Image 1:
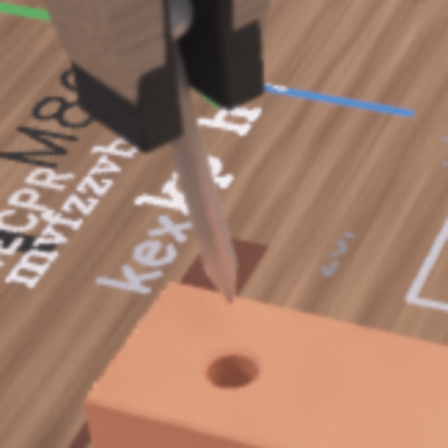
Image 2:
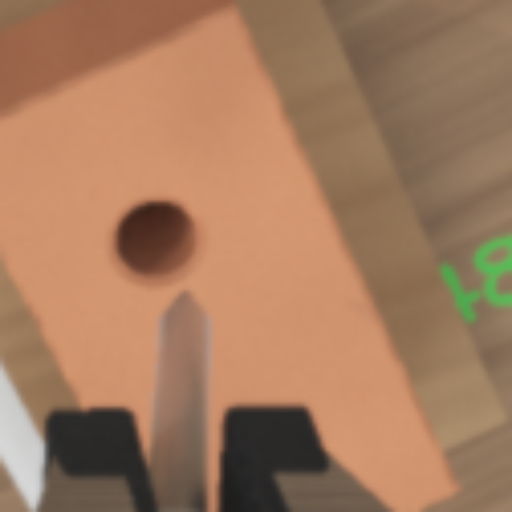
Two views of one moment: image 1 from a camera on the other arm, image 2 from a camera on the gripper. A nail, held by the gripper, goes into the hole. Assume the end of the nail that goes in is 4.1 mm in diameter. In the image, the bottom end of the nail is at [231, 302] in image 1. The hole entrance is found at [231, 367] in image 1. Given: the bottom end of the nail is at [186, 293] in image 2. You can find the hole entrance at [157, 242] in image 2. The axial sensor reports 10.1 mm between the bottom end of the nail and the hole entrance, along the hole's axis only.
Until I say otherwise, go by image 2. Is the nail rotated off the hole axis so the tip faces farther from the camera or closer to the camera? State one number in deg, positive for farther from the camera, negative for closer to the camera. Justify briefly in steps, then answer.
Tip at [186, 293]
30 mm back along its center line: [177, 483]
If it were straight, that would be at [249, 486]
The difference has a component of 21.4 px closer to the camera
At about 13.18 px/mm, that's 21.4 / 13.18 = 1.6 mm
Its back end leans asin(1.6 / 30) = 3° that way, so its tip points farther from the camera
So: 3
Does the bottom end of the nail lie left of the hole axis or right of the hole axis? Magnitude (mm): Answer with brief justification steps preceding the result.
Tip at [186, 293], hole at [157, 242]
Gap along the axis ≈ 10.1 mm
Pushed straight in, it lands at [169, 241]
Its miss has a component of 11.7 px right
Scale that way ≈ 12.18 px/mm
Offset = 11.7 / 12.18 = 1.0 mm
So: Right, 1.0 mm
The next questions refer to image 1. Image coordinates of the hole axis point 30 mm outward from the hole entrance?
[210, 169]
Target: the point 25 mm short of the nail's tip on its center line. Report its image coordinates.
[186, 143]
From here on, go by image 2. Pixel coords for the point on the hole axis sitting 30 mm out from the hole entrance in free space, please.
[211, 414]
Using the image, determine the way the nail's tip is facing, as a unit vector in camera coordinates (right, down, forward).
[0.02, -0.32, 0.95]
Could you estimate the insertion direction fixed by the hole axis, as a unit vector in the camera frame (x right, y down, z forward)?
[-0.14, -0.33, 0.93]
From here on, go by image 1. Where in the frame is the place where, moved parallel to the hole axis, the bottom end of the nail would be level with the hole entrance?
[237, 364]
